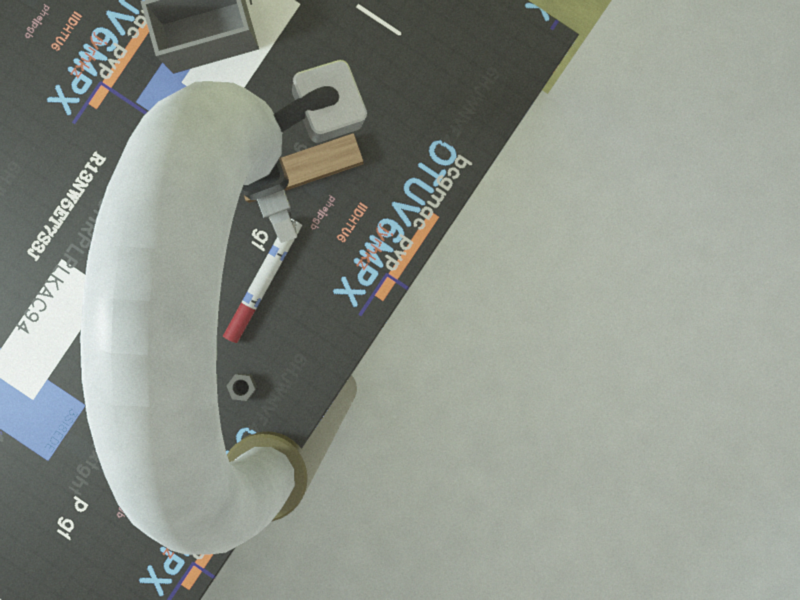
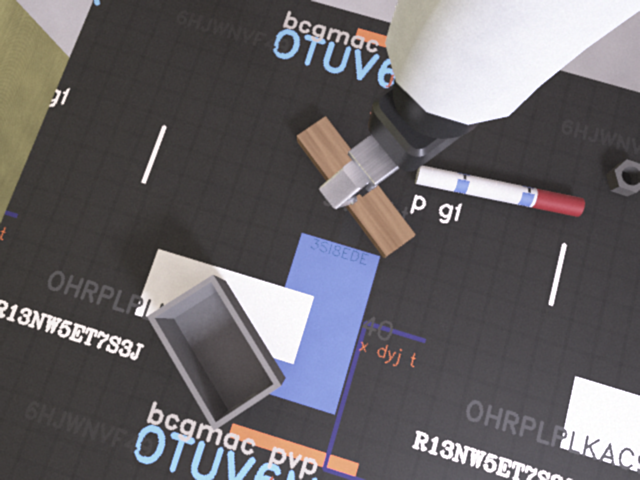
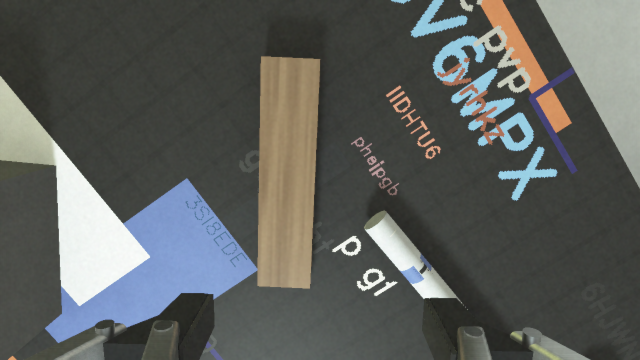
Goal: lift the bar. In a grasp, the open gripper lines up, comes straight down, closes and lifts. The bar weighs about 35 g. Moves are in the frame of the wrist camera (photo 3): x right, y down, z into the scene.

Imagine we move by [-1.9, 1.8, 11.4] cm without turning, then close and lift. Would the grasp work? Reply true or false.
true

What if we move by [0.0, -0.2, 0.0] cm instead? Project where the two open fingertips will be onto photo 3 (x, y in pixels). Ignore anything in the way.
[214, 305] and [422, 309]

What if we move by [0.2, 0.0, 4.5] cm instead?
[246, 276] and [401, 279]
